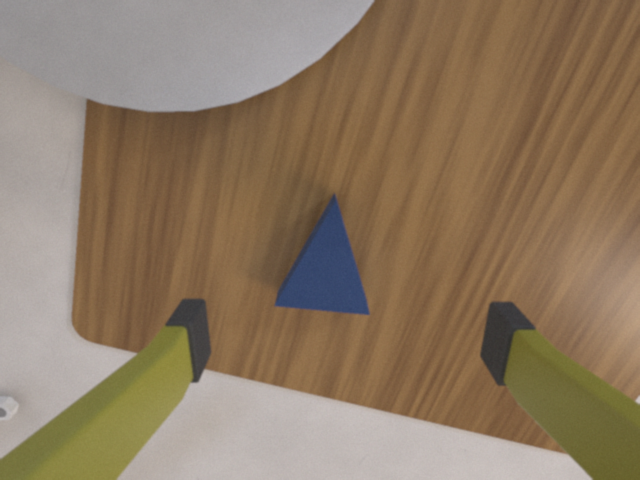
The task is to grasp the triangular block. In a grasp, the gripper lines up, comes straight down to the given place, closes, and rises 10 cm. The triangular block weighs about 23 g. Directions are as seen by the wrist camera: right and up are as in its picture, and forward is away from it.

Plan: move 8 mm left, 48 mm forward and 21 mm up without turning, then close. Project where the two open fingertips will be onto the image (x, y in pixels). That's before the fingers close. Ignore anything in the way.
(221, 266) and (429, 268)

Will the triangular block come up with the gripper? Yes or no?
Yes
